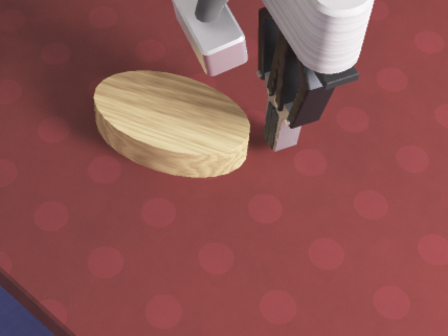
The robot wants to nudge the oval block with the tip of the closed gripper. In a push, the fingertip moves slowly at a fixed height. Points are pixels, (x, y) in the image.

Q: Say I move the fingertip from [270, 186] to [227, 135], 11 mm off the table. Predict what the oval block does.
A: It slides, and turns counterclockwise by about 15° (seen from above).
